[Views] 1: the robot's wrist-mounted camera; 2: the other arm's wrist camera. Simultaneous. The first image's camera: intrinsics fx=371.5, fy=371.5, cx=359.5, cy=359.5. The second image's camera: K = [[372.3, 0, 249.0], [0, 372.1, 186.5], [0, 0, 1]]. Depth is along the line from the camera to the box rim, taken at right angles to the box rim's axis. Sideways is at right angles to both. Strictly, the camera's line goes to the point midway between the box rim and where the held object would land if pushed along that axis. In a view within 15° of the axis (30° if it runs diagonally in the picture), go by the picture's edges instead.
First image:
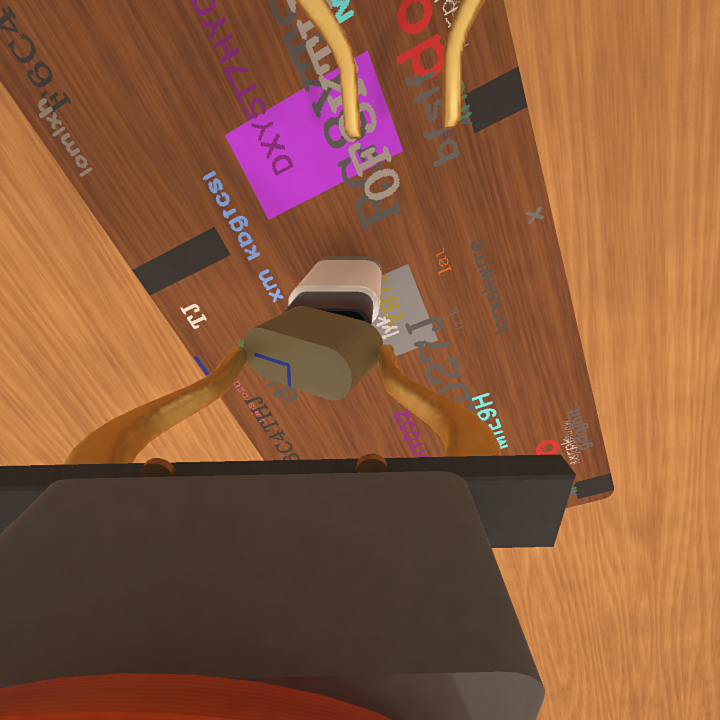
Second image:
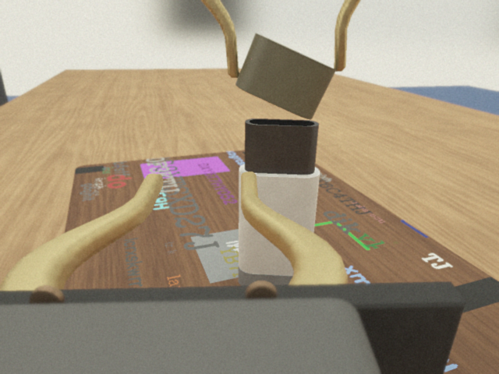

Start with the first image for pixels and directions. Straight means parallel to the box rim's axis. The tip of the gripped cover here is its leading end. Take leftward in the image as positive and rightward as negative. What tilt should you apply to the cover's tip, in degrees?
19.8°
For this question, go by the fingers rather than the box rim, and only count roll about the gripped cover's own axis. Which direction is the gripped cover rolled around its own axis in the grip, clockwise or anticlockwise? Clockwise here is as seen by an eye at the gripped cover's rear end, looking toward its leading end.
Clockwise
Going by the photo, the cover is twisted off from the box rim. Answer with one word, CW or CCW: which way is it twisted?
CW
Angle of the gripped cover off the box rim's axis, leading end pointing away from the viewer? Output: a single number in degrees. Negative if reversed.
-9.2
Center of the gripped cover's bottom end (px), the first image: [332, 336]
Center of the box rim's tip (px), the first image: [325, 325]
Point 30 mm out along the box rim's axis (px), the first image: [311, 358]
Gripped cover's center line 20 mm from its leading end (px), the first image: [302, 357]
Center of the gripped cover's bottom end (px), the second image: [273, 101]
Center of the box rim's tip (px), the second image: [281, 122]
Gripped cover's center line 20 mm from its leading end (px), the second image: [291, 61]
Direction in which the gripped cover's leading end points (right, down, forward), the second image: [-0.39, 0.84, 0.38]
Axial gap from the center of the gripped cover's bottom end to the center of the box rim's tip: 10.0 mm
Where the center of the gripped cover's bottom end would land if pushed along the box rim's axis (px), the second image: [272, 121]
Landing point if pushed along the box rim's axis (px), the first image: [336, 326]
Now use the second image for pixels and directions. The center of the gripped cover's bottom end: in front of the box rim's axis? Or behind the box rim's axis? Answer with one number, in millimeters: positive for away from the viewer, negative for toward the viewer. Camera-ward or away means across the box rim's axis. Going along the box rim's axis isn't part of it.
0.3
